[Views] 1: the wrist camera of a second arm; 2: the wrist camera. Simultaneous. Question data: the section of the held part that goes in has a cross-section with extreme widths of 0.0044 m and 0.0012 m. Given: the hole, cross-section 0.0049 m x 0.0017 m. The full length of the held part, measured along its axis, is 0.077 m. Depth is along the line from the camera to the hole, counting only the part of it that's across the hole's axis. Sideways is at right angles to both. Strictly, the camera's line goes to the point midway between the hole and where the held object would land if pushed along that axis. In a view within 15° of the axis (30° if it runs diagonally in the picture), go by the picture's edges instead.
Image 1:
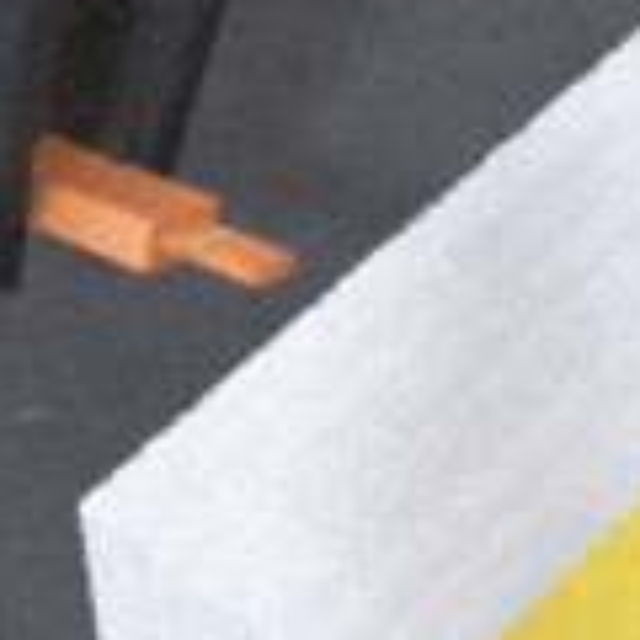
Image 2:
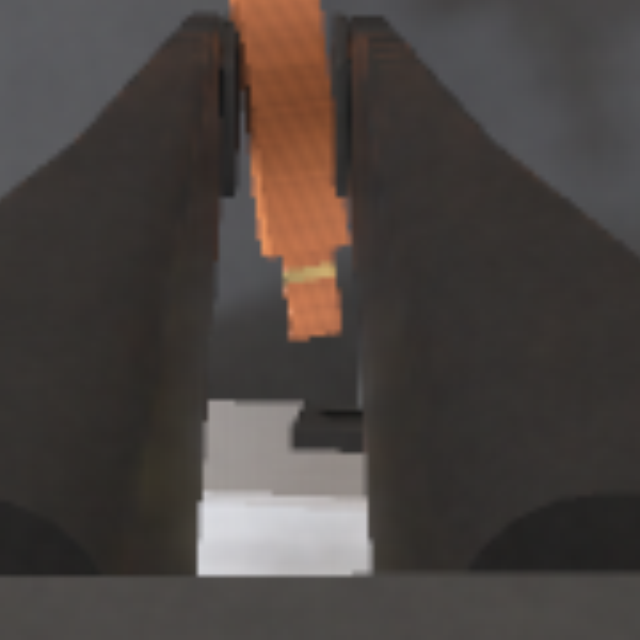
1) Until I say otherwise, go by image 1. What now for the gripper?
Swing the held part's back end 9° up in the image, pivoting on its tip. Twist it 26° clockwise, as seen from its back end. Move the held part 3 mm away from the camera. Then slide it straight in.
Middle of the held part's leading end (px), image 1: (275, 271)
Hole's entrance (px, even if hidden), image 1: (394, 342)
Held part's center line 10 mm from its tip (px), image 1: (148, 221)
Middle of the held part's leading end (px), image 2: (315, 334)
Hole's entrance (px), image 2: (346, 414)
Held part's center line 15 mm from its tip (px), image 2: (294, 157)
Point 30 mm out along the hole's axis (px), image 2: (335, 69)
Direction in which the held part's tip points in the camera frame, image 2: [0.12, 0.99, 0.08]
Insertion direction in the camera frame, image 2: [0.03, 0.98, 0.21]
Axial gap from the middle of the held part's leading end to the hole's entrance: 8 mm
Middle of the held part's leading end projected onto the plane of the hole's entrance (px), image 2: (318, 424)
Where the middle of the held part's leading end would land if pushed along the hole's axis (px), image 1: (372, 332)
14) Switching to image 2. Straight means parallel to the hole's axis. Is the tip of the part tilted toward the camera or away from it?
toward
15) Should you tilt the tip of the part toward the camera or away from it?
away
